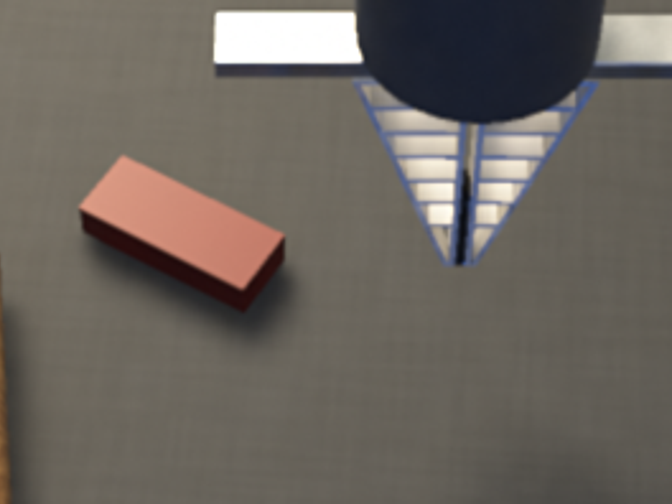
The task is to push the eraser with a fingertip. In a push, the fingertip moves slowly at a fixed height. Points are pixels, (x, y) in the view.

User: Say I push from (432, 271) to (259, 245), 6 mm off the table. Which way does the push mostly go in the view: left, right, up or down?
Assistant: left

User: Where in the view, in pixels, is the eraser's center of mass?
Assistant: (182, 233)

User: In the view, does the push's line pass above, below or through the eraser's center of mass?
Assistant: Through it

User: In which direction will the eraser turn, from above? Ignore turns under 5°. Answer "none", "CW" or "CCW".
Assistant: none
